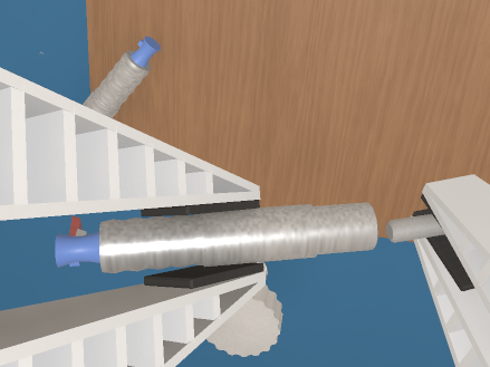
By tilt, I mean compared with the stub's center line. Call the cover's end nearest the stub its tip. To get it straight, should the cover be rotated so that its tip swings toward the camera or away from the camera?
Away from the camera

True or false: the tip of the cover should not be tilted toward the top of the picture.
False

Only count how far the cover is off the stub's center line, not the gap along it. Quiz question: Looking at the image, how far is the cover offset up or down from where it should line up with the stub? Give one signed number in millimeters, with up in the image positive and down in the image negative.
+2 mm
